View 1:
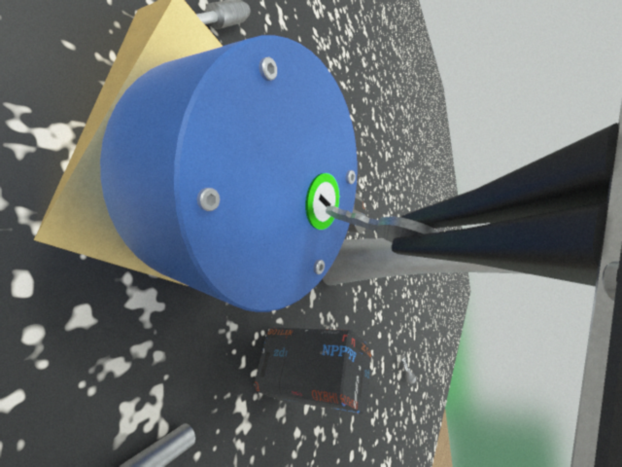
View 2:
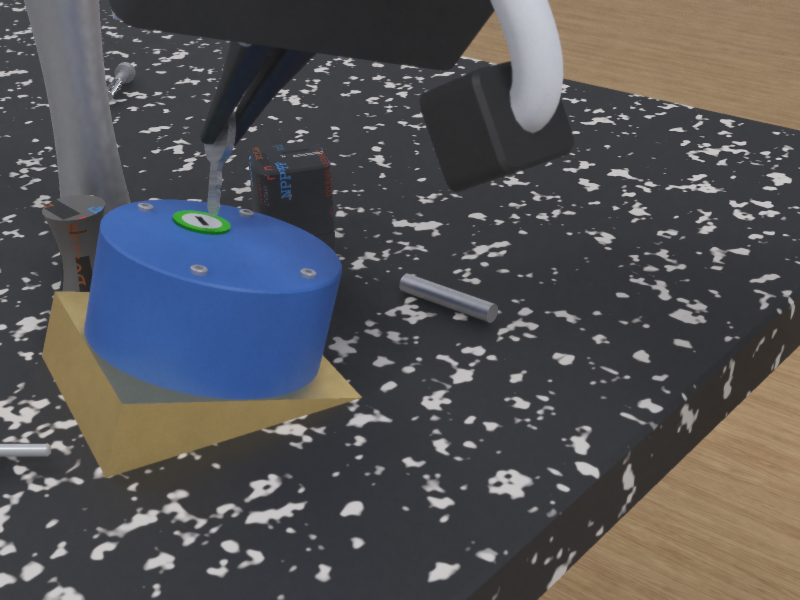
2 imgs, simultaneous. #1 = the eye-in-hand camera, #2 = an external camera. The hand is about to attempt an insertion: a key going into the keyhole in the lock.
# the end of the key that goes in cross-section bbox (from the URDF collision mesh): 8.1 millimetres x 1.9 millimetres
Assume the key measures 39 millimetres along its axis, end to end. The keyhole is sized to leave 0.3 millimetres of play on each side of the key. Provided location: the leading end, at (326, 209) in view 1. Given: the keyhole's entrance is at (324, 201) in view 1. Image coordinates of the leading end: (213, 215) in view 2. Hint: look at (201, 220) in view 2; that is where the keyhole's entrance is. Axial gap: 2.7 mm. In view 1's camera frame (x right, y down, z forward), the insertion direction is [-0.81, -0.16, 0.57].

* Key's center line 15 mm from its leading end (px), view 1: (367, 222)
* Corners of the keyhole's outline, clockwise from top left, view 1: (320, 193), (331, 204), (329, 210), (317, 199)

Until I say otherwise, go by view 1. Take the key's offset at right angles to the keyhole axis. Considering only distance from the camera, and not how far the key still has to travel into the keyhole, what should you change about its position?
Move it farther from the camera

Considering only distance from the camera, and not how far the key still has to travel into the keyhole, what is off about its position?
It is too close to the camera

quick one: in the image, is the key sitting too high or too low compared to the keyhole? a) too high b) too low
b
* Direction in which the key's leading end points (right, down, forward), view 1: [-0.91, -0.31, 0.27]
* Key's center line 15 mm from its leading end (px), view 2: (216, 172)
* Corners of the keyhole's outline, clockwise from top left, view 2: (194, 216), (201, 216), (209, 225), (202, 225)
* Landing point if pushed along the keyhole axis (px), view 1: (320, 208)
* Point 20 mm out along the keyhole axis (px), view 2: (211, 167)
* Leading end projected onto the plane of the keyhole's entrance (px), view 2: (211, 222)

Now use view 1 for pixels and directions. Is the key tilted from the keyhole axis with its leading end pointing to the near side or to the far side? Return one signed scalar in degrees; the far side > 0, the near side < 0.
-18

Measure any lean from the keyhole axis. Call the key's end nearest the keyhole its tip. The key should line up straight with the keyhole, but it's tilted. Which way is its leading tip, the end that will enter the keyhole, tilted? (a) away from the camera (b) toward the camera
b
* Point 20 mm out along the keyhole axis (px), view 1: (375, 208)

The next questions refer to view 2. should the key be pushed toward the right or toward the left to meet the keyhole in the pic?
toward the left

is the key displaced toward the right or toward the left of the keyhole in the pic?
toward the right
